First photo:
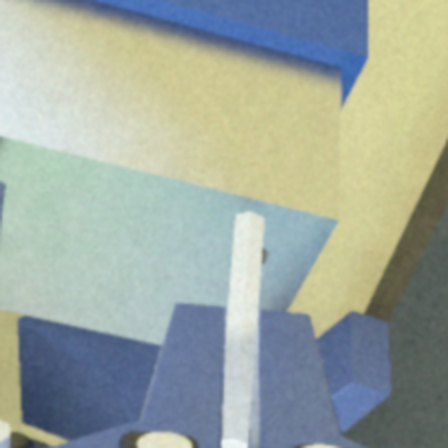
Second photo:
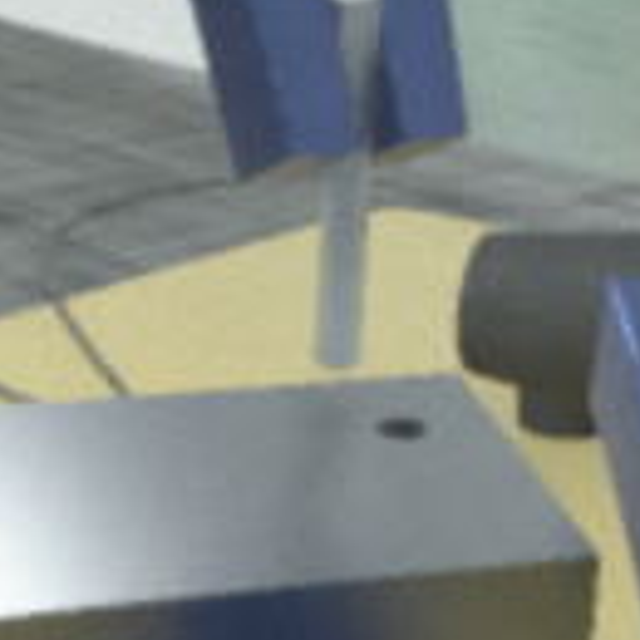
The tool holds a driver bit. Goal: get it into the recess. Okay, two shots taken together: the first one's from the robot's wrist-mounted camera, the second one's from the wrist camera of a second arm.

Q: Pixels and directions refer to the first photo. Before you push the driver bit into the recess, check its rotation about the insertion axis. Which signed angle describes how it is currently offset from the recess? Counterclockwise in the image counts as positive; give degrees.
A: +13.2°

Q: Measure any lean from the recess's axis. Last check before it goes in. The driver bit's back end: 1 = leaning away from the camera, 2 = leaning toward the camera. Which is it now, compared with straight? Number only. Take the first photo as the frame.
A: 1

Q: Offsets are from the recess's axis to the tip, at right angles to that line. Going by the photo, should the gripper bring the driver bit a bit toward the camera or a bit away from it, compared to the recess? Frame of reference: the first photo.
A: A bit away from the camera, 8.7 mm.

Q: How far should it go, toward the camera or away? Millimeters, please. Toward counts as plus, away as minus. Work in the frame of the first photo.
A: -8.7 mm

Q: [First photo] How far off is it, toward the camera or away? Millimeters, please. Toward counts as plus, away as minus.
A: +8.7 mm
